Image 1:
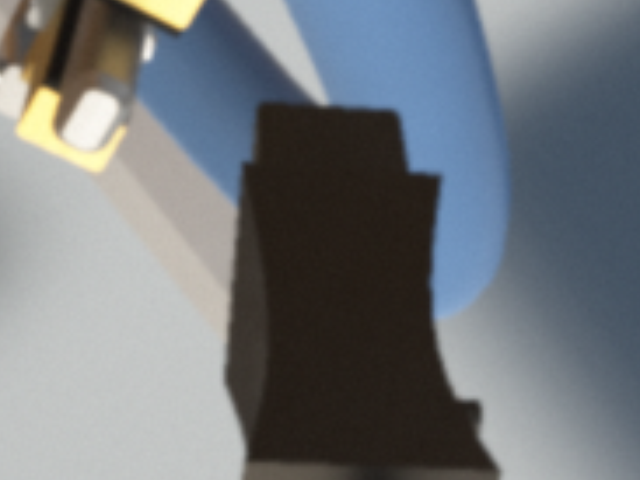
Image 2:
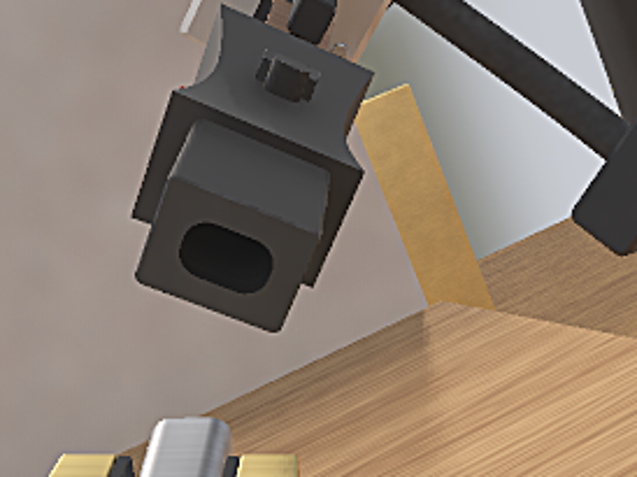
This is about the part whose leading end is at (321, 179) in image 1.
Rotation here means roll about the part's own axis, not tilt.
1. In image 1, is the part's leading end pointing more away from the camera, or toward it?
Away
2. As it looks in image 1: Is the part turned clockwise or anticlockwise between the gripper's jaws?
Clockwise
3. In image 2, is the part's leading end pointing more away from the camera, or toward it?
Toward
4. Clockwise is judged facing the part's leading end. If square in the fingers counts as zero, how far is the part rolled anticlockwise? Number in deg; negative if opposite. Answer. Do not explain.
6.4
